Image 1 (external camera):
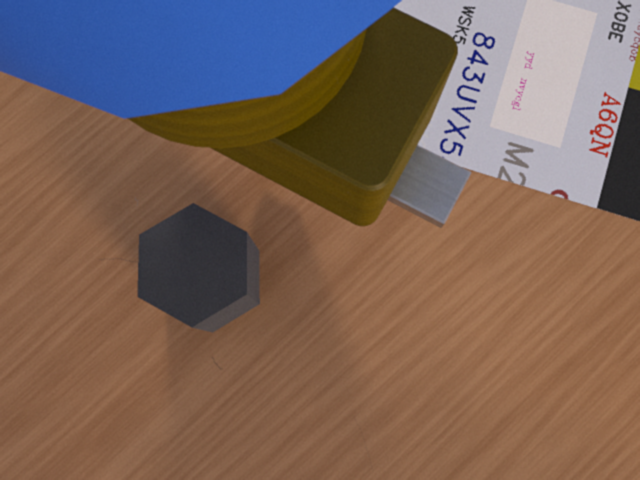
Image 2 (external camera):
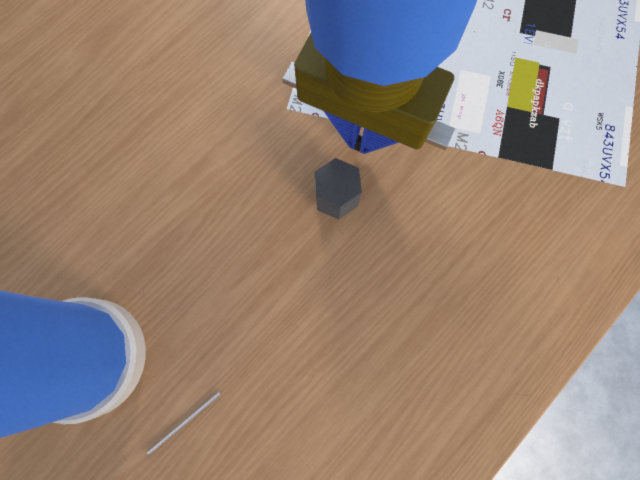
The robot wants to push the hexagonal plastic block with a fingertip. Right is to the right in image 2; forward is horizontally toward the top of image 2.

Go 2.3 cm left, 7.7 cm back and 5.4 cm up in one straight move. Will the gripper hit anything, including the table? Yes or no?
Yes
